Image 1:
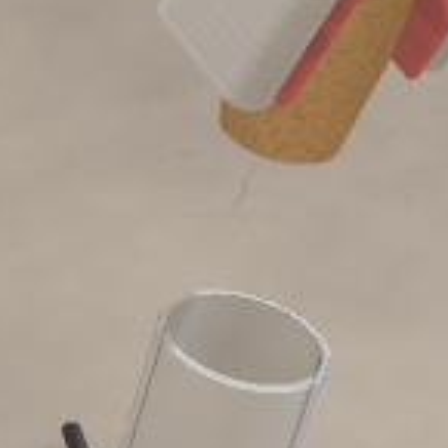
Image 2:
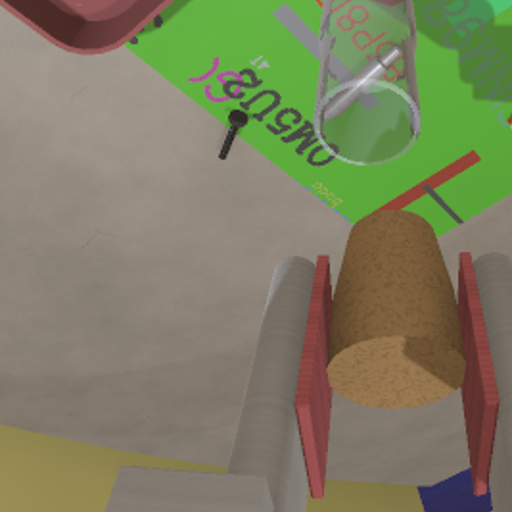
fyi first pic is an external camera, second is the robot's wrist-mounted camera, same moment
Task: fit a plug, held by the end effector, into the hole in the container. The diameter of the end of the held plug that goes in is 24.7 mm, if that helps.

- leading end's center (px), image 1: (279, 131)
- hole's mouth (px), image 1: (245, 338)
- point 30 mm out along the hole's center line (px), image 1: (295, 182)
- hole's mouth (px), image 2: (367, 125)
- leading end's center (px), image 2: (392, 240)
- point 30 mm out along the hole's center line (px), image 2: (367, 204)
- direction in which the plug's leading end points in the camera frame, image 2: [-0.03, -0.70, 0.71]
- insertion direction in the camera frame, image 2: [-0.03, -0.70, 0.71]
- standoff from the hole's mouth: 39.6 mm
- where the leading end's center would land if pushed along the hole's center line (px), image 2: (387, 130)
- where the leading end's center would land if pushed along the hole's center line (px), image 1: (213, 339)
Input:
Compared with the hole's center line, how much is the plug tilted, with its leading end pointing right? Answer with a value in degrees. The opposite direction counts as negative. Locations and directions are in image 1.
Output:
0
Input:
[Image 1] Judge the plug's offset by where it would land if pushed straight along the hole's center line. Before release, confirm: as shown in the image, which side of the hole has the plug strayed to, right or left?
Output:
Left
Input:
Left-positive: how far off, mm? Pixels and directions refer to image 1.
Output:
4.8 mm
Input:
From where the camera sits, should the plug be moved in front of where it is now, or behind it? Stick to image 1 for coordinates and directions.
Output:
behind
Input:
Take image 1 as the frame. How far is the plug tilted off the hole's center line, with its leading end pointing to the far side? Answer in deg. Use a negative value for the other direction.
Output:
0
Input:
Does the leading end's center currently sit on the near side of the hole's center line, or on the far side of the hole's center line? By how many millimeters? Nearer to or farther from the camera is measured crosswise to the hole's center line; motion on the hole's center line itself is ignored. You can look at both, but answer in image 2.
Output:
far side, 1.7 mm
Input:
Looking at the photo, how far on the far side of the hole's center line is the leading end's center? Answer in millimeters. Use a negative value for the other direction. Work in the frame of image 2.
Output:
1.7
